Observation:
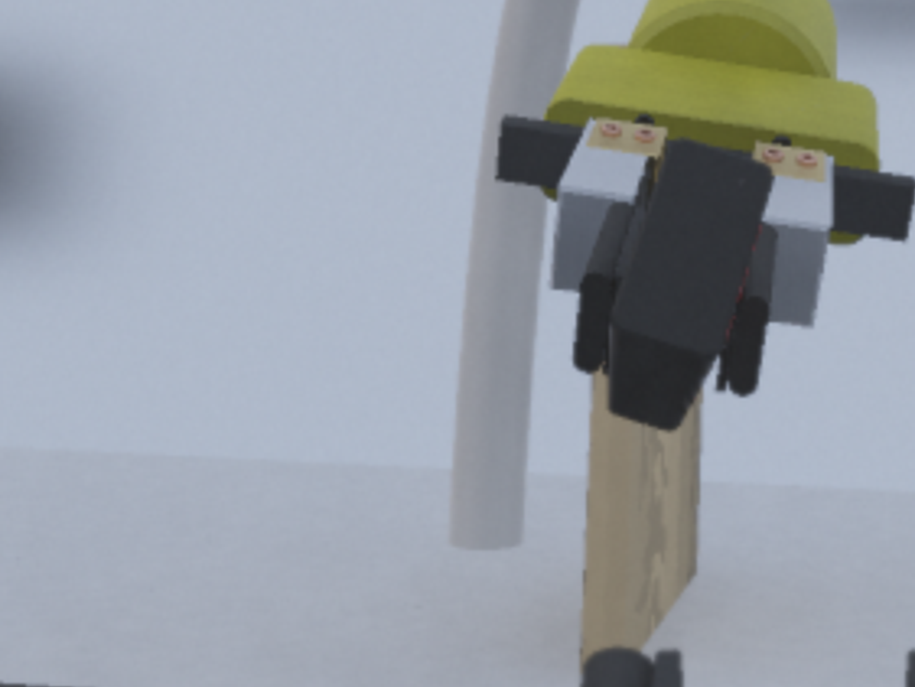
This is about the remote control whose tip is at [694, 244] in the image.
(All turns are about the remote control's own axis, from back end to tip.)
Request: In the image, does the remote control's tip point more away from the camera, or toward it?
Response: Toward
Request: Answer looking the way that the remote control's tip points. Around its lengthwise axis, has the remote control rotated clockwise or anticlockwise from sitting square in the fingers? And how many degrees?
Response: Anticlockwise, 8 degrees
